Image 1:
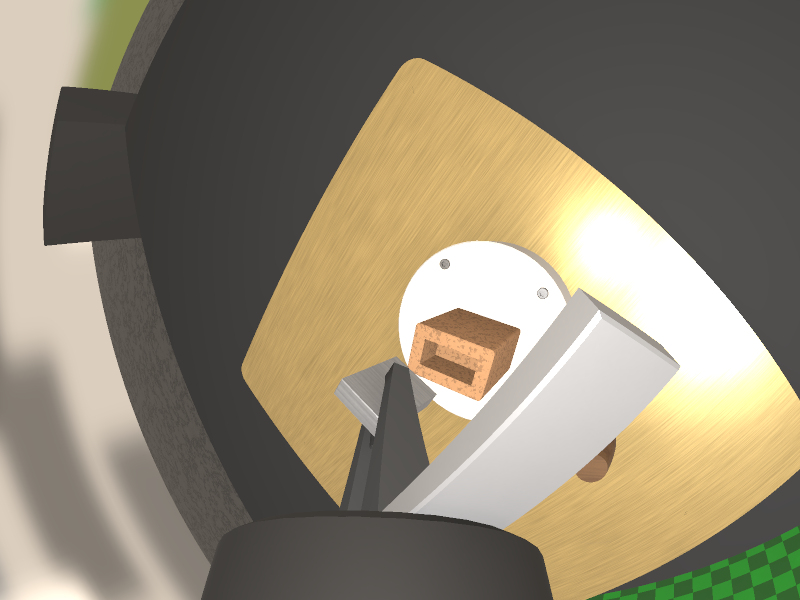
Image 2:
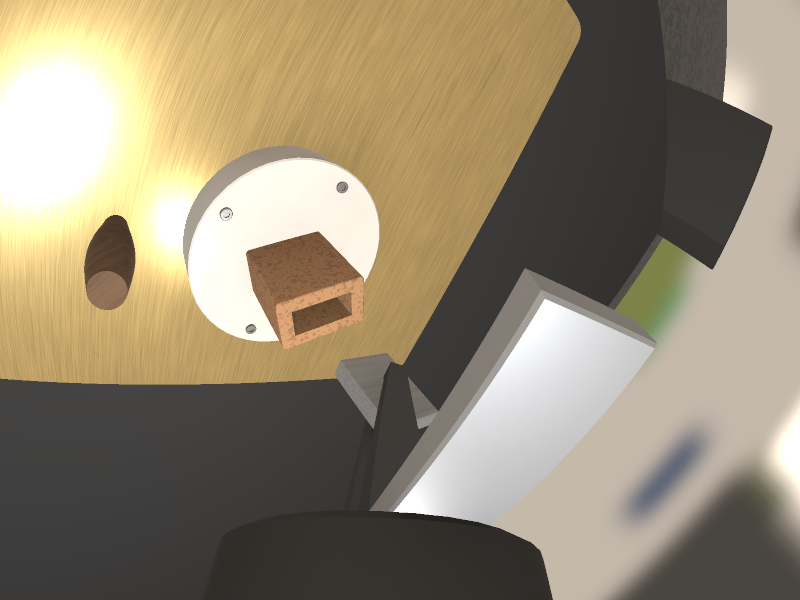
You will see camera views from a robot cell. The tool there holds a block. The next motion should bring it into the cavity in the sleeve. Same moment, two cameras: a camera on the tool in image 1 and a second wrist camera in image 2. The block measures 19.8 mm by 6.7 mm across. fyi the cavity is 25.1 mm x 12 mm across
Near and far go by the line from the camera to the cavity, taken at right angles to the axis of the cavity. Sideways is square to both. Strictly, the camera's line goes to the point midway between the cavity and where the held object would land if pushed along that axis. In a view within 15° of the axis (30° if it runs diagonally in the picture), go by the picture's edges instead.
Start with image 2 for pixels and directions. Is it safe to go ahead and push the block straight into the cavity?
Not yet. Turn the block 20.6° counterclockwise, as seen from its tail end. Then push it straight in.
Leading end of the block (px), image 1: (411, 381)
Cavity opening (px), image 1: (447, 362)
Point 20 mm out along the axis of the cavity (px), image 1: (424, 377)
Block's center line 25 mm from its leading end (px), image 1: (368, 405)
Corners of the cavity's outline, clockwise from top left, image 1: (425, 338), (478, 359), (471, 385), (419, 363)
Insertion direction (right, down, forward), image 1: [0.54, -0.14, 0.83]
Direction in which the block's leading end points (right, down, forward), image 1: [0.55, -0.11, 0.83]
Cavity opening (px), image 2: (323, 313)
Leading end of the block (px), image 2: (361, 363)
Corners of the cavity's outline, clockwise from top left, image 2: (291, 312), (351, 291), (351, 315), (295, 335)
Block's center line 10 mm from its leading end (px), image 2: (377, 383)
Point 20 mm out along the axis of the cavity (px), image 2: (347, 346)
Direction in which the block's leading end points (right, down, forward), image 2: [-0.57, -0.57, 0.59]
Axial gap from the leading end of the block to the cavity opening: 28.3 mm
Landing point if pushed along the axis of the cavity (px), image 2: (325, 315)
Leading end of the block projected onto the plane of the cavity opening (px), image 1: (446, 359)
